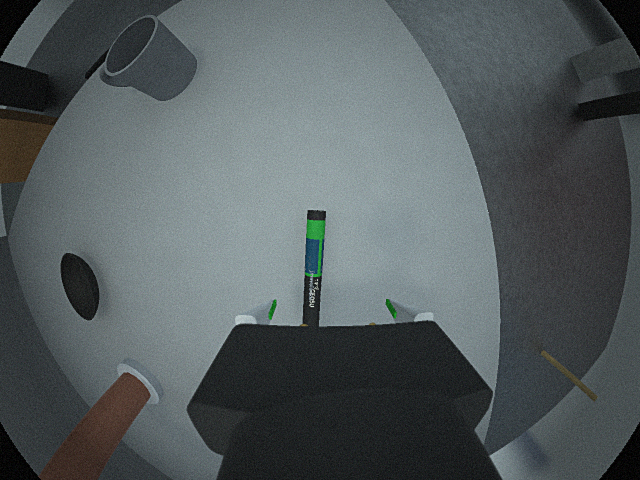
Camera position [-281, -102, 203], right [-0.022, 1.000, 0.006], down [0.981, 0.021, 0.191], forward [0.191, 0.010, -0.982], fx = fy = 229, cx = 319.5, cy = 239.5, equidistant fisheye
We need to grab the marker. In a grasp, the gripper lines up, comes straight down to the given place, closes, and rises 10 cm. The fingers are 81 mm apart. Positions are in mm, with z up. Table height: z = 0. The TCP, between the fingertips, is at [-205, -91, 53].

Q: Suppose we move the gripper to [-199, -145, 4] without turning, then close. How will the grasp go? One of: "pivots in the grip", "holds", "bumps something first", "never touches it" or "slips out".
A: bumps something first
